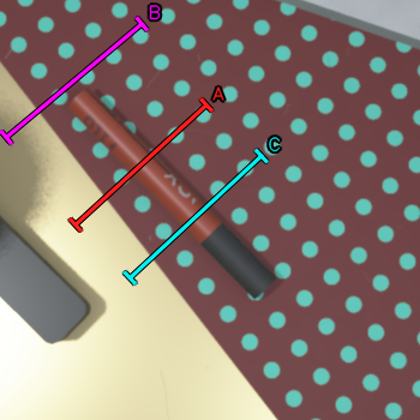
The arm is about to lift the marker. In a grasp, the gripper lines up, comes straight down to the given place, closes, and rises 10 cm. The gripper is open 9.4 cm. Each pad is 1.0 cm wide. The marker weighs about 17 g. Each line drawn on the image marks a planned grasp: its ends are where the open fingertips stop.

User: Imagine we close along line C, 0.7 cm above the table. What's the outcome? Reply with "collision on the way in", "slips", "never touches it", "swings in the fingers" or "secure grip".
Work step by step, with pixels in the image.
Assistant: Open fingertips: (129, 277) and (261, 156)
Way in: clear.
The fingers overlap it by 0.9 cm from their tips.
Width at the pads: 1.5 cm
Once gripped, the pads press on it head-on.
Weight: about 17 g
Center of mass: (171, 193), 1.8 cm horizontally from the middle of where it's gripped
The pads can hold that.
Answer: secure grip
